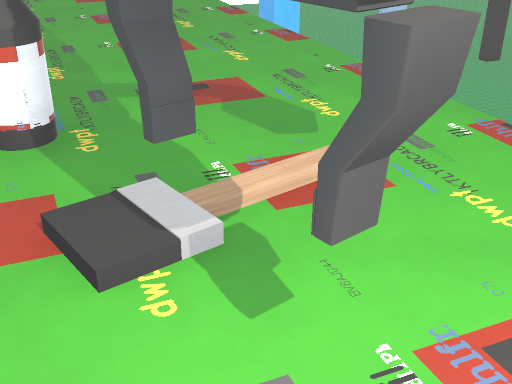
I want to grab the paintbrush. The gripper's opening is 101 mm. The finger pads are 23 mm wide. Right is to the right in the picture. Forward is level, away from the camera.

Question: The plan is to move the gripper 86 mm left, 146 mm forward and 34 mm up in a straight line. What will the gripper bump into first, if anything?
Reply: Nothing
